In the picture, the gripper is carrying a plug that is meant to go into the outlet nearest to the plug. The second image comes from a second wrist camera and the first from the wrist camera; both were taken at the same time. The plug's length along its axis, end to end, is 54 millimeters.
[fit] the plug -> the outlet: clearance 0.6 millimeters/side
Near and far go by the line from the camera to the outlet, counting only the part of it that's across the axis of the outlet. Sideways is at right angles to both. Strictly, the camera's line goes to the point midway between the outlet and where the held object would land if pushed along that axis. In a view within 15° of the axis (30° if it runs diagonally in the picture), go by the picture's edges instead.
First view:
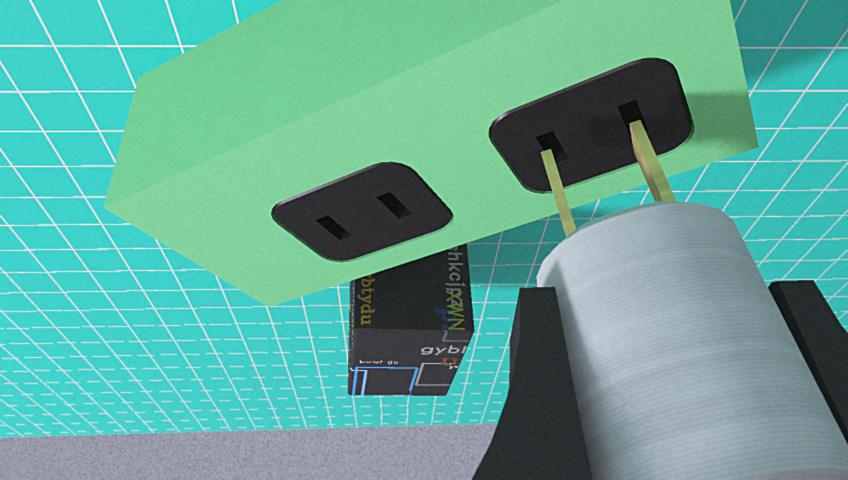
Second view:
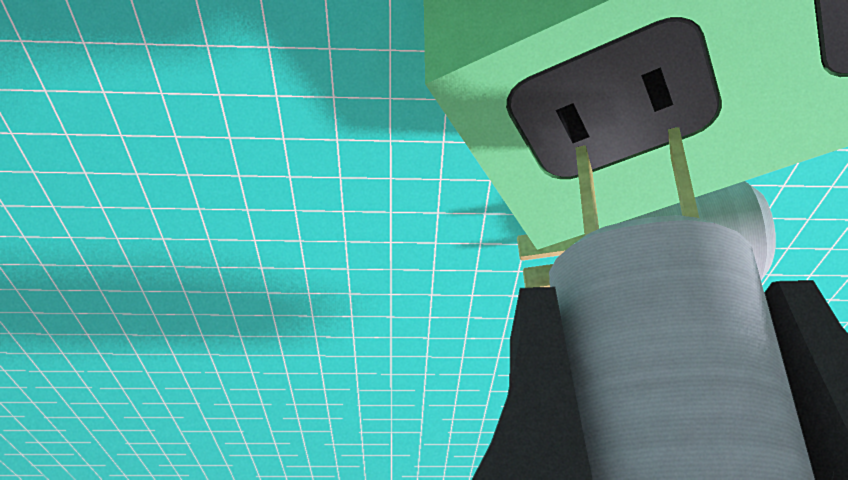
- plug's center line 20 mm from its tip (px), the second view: (647, 266)
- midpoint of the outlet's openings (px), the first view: (591, 133)
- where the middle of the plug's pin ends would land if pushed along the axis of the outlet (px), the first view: (585, 119)
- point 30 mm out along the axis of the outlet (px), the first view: (633, 307)
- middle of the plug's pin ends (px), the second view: (628, 150)
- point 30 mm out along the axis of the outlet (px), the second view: (662, 270)
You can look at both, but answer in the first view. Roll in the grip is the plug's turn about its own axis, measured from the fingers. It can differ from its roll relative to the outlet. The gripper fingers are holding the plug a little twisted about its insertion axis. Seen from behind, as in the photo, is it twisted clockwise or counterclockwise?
Counterclockwise
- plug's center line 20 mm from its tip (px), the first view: (632, 259)
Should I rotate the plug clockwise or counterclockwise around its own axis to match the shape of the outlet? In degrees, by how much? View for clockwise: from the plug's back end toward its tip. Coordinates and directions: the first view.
9° counterclockwise
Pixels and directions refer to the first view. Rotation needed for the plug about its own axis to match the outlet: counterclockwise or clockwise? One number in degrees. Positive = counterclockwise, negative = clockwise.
9
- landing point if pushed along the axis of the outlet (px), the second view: (620, 123)
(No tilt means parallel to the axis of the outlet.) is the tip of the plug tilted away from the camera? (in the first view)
yes
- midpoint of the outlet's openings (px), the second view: (614, 107)
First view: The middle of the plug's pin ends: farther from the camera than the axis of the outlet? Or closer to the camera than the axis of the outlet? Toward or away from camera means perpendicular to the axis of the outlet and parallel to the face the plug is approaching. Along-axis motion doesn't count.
closer
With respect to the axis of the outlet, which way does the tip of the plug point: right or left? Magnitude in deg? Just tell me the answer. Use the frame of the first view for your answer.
5° left
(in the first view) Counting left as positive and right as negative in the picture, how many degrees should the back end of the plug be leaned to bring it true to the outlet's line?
5°
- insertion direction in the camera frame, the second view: [-0.01, -0.77, 0.64]
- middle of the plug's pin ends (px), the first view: (592, 149)
